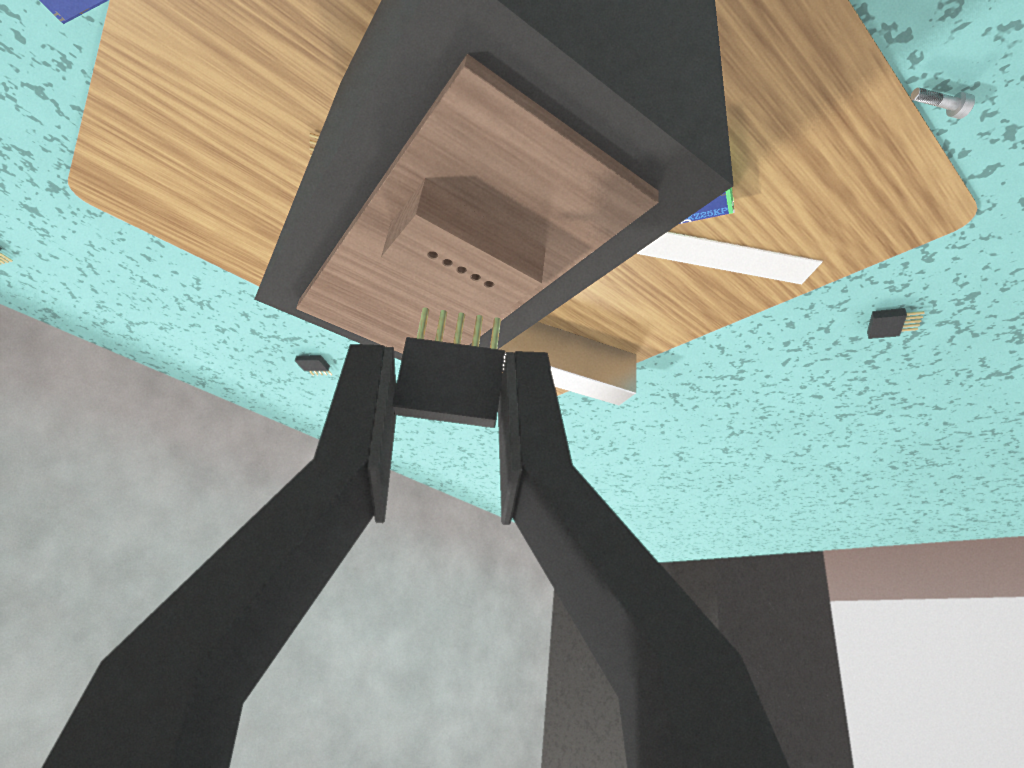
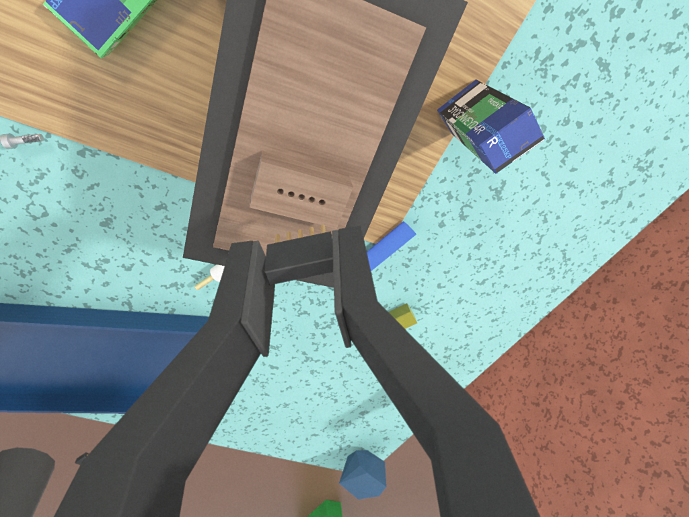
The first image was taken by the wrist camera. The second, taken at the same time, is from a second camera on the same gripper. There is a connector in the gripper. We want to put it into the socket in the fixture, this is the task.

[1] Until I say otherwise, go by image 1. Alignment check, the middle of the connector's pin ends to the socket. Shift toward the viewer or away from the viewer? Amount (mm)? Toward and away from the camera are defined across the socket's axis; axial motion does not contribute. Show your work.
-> Image 1: leading end at (461, 314), socket at (461, 270)
Image 2: leading end at (300, 231), socket at (301, 197)
Let g be the gap along the axis, d the offset away from image 1's camera, and s the offset to the right in image 1
s ≈ 1.6 mm
In image 1 it looks 8.3 mm out along the axis: 0.78 g + 0.62 d = 8.3
In image 2 it looks 10.0 mm out along the axis: 0.44 g - 0.9 d + 0.04 s = 10.0
Solving: g = 14.0 mm, d = -4.2 mm
=> 4.2 mm away

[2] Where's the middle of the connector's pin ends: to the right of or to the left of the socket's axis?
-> Right

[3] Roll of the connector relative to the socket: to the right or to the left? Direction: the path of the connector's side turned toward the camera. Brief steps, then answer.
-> Across its leading end, its midline runs from (422, 309) to (500, 319)
Matched to the socket, that would run from (427, 298) to (494, 329)
So it's rolled about 30° to the left
=> Left

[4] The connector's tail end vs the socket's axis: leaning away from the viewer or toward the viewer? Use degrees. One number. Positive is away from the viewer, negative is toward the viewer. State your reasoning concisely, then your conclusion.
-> If it were straight, the connector would be seen about 56° from end-on
It's seen about 58° from end-on
Its tail end leans 58 - 56 = 2° away from the viewer, so its leading end points toward the viewer
=> 2

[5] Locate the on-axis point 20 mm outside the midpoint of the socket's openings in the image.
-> (446, 350)

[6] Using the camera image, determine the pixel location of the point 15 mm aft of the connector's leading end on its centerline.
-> (450, 383)

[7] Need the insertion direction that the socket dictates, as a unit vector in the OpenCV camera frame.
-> [0.11, -0.87, 0.49]

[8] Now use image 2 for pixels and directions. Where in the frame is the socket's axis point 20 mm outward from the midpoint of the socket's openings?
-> (304, 228)

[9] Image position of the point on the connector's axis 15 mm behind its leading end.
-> (301, 257)

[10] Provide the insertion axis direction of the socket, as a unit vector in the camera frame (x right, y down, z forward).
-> [-0.13, -0.56, 0.82]

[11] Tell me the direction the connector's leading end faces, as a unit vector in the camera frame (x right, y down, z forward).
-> [-0.11, -0.53, 0.84]

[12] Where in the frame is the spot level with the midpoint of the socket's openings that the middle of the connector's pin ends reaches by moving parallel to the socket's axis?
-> (298, 209)

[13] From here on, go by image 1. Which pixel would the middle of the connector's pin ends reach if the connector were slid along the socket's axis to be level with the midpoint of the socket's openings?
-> (471, 259)
